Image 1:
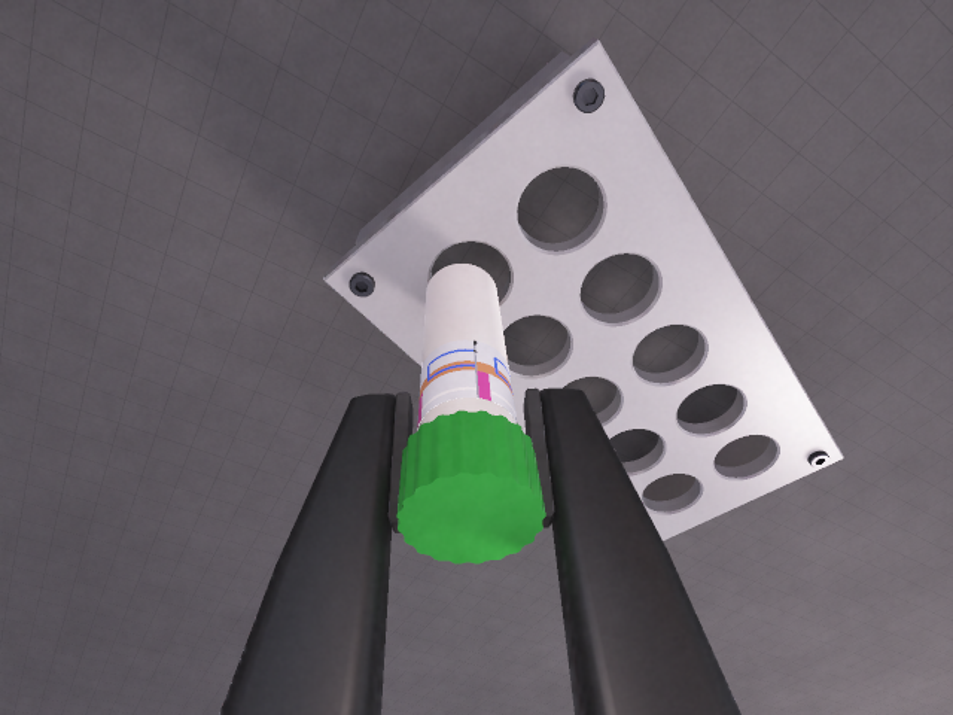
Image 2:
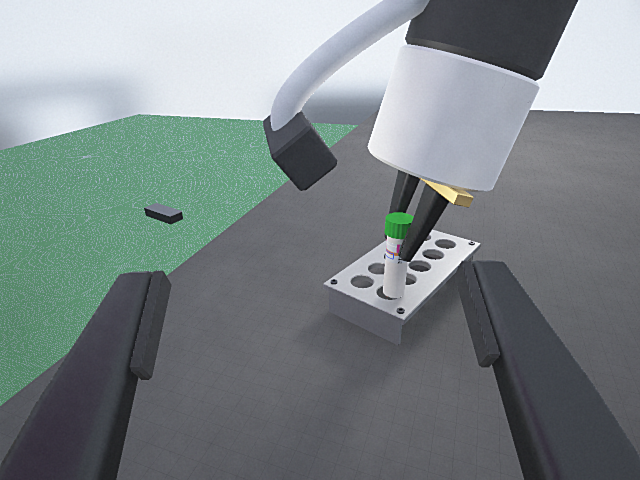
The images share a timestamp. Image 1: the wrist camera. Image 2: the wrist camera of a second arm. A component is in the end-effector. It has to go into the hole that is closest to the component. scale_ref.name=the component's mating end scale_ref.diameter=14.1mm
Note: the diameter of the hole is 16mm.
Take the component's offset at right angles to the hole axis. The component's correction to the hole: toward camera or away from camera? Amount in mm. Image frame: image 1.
Toward camera, 2.6 mm.
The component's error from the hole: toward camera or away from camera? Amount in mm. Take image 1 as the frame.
Away from camera, 2.6 mm.
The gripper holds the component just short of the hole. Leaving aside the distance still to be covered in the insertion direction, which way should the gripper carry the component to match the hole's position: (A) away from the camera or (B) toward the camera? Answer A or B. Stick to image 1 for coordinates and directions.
B
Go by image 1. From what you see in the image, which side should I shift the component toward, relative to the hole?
The right
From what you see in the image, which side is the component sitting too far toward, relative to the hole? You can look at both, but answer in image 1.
The left
